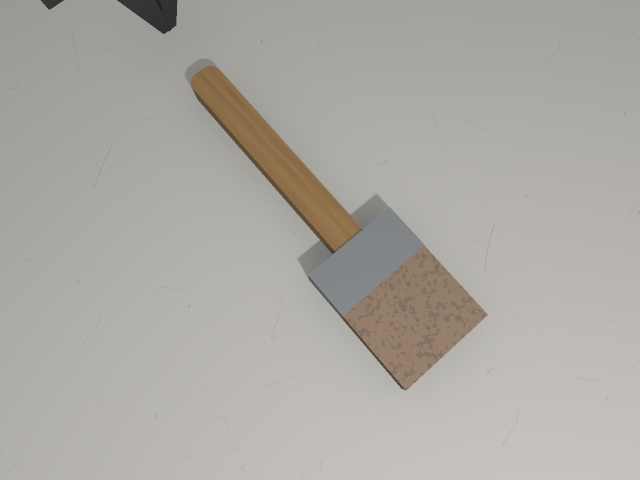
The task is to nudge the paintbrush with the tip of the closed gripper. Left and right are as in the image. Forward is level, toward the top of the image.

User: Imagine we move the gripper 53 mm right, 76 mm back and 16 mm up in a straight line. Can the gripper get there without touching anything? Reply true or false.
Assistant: true
